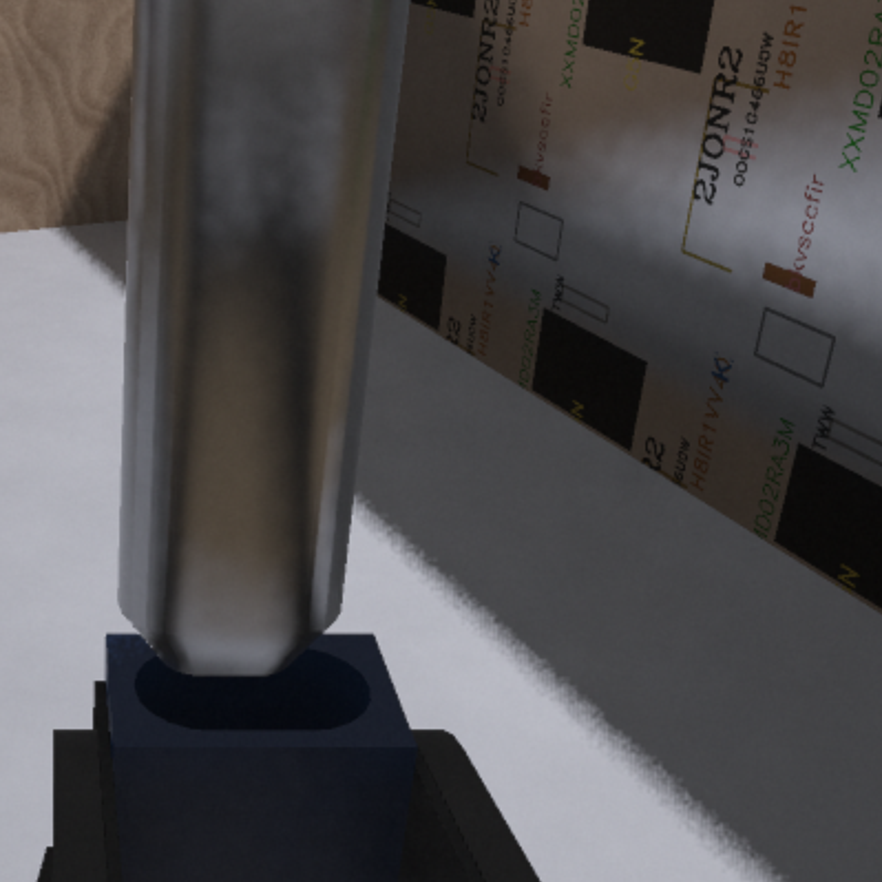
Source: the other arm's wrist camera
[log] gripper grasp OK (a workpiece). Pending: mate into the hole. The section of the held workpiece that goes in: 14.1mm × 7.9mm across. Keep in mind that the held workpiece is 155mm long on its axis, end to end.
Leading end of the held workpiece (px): (225, 654)
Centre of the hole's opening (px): (251, 686)
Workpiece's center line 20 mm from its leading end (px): (245, 365)
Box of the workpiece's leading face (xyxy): [160, 634, 290, 675]
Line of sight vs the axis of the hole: 55°
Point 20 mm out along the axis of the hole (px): (272, 426)
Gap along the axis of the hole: 6.4 mm
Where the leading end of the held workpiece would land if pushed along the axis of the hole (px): (219, 734)
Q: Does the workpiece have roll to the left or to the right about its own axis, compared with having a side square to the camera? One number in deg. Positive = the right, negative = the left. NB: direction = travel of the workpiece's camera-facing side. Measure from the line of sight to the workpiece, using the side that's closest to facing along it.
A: +8
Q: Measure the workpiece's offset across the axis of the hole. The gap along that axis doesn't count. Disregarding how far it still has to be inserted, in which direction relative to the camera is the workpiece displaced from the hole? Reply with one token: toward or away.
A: toward
